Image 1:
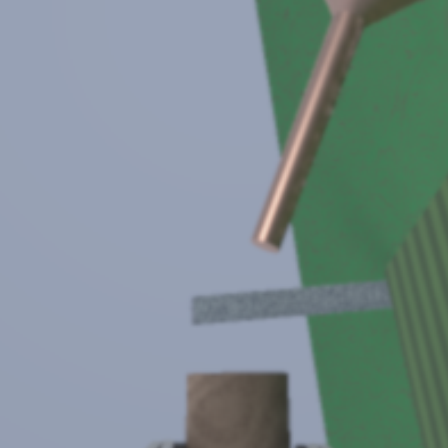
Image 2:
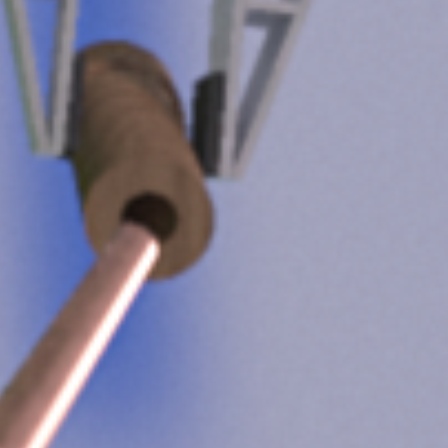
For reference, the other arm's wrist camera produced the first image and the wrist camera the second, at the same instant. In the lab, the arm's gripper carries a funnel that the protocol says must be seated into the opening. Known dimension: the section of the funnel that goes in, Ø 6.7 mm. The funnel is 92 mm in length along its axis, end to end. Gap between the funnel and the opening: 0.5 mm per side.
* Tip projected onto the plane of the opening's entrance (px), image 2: (115,179)
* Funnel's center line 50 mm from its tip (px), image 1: (351,15)
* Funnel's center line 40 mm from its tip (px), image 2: (18,426)
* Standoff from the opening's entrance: 20 mm
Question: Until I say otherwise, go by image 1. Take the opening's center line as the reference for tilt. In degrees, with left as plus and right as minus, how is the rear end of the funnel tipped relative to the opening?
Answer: -22°
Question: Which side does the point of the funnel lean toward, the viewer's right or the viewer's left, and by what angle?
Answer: The viewer's left, 22°
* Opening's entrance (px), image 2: (149,219)
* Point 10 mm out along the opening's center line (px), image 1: (236,311)
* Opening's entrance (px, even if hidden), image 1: (237,373)
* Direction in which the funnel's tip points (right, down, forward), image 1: [-0.36, 0.80, -0.48]
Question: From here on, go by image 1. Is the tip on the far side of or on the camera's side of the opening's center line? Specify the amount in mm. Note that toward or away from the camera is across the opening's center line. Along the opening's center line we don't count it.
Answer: Camera's side, 5 mm
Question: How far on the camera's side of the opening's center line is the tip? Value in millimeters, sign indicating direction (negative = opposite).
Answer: +5
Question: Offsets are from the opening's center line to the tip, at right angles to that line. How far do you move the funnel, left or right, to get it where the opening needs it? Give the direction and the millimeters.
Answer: 5 mm left
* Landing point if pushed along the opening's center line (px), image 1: (268,372)
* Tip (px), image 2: (133,245)
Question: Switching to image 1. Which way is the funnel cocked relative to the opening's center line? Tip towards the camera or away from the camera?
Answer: Towards
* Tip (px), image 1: (264,246)
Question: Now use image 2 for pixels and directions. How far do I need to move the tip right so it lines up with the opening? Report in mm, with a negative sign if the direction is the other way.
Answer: +3
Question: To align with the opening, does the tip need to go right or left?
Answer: Right
